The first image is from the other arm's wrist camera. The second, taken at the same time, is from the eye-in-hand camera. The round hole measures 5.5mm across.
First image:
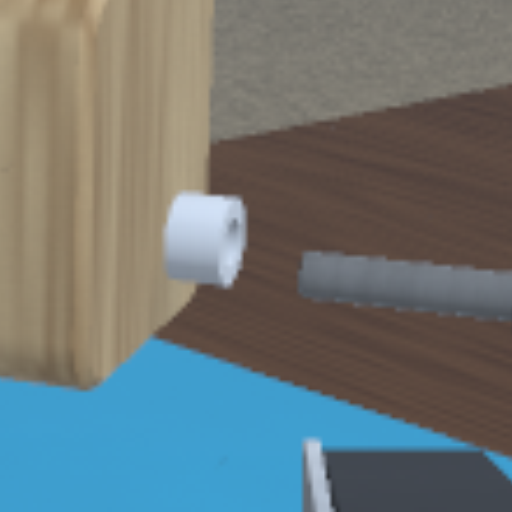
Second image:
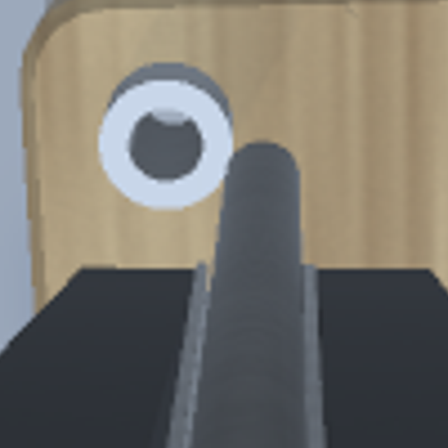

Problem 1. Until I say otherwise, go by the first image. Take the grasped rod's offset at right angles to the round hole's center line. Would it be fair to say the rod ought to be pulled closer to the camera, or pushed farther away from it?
pushed

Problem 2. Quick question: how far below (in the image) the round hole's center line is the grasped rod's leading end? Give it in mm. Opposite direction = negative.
+2.5

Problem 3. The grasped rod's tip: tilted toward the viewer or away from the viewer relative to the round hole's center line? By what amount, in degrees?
toward, 2°

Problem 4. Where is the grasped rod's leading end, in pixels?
(302, 274)

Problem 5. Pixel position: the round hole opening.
(232, 242)

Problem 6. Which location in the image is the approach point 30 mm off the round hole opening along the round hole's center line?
(502, 275)

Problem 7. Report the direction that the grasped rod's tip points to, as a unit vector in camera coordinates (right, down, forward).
[-0.96, -0.09, 0.26]

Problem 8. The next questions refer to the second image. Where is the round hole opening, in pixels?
(165, 145)

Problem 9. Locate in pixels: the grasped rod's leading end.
(262, 175)

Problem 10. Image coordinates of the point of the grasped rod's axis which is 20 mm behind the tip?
(257, 276)

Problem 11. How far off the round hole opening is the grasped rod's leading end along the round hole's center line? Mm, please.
10.0 mm

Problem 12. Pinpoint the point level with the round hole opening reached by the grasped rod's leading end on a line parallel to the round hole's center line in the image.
(259, 138)

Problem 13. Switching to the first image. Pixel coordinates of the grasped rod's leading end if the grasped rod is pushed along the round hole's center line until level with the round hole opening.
(213, 262)
